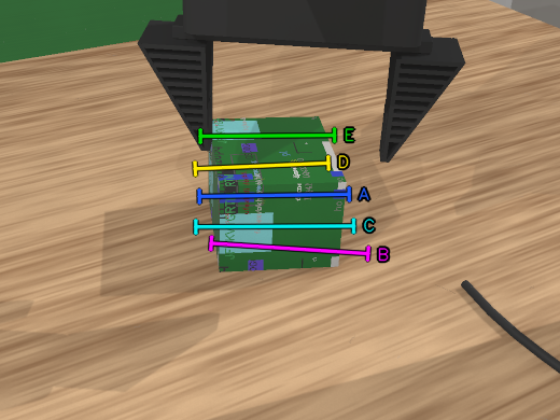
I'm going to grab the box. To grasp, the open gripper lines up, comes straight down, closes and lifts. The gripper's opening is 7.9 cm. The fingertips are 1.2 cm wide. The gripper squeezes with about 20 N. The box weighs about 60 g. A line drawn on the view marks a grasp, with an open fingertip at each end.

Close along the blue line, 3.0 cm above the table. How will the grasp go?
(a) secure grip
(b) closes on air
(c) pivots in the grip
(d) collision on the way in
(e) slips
a
